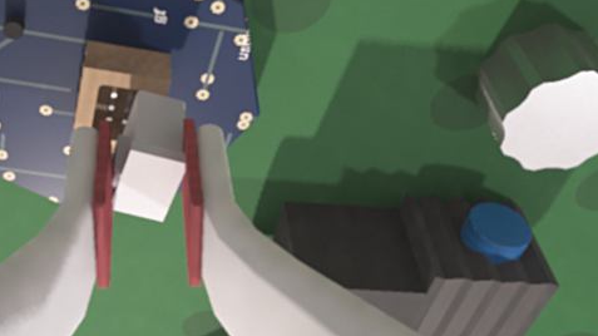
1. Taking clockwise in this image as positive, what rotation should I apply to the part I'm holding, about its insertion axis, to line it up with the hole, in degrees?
-5°

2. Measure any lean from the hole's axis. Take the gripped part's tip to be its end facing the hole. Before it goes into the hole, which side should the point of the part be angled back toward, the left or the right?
It should be angled back toward the left.

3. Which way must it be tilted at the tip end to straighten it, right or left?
left

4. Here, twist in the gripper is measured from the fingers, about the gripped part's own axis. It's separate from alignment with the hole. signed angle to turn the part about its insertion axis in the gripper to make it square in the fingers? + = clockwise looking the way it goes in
-16°

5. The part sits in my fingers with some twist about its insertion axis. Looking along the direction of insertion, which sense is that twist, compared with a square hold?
Clockwise

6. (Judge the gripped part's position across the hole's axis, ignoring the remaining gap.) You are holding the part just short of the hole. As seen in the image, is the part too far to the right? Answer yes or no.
Yes
